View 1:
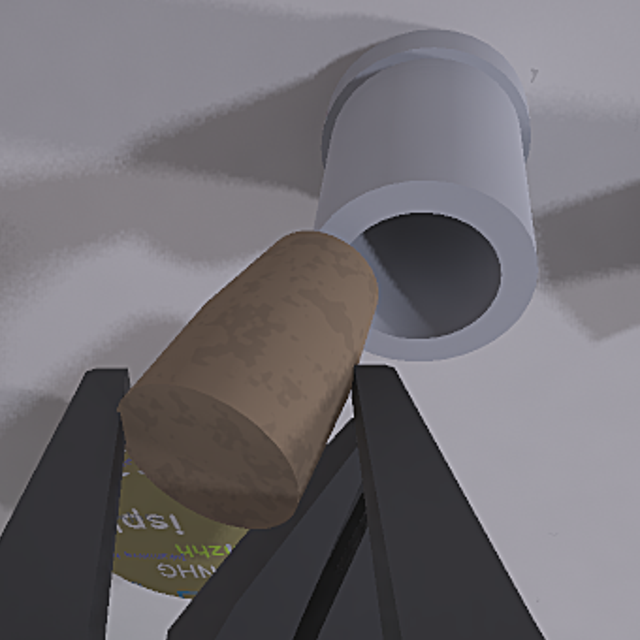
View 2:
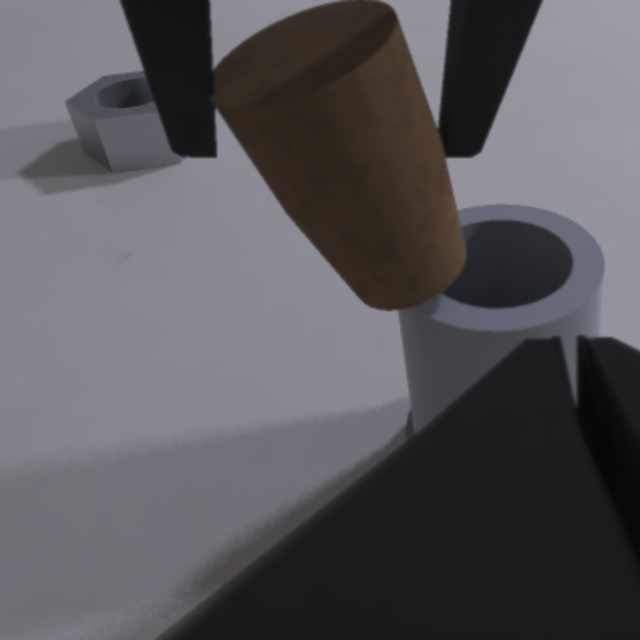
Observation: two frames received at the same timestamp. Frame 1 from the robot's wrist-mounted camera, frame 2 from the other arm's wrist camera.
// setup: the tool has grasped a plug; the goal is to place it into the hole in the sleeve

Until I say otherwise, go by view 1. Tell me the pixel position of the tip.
[320, 283]

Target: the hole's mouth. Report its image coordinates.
[418, 280]

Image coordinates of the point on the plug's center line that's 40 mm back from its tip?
[214, 445]

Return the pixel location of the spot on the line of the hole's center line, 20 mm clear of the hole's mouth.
[415, 360]

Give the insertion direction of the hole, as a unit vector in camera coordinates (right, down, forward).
[0.17, -0.72, 0.67]

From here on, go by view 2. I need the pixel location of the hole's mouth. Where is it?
[499, 261]

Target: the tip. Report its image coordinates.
[410, 267]

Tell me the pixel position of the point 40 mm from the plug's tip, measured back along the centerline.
[311, 69]

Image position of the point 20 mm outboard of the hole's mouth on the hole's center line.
[496, 166]

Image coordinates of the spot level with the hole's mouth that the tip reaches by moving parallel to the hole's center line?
[411, 280]

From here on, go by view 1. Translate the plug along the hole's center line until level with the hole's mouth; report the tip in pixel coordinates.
[322, 272]

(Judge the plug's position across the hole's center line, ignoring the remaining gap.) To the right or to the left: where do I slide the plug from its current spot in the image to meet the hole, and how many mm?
To the right, 16.6 mm

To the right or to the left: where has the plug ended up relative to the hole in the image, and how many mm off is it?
To the left, 16.6 mm
